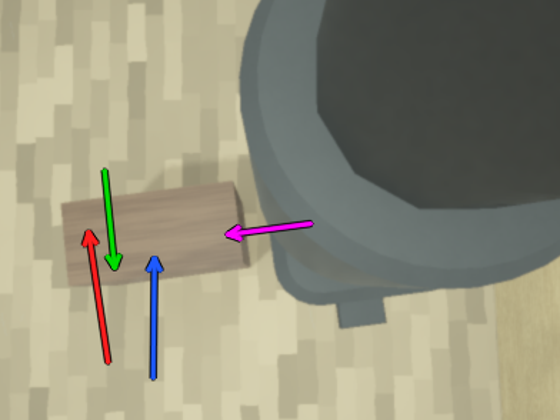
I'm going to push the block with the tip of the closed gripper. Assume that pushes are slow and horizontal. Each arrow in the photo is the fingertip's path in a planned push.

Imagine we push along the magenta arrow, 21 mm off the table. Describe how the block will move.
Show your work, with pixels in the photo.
The push goes from [310, 223] to [228, 234].
In the photo, it goes mostly left.
The center of mass is at [168, 239]. Projected to the push's height, it's at [172, 241].
The push's line passes through the center of mass.
Pushing left, through the center of mass, slides it with almost no turn.
Answer: It slides along with almost no turn.
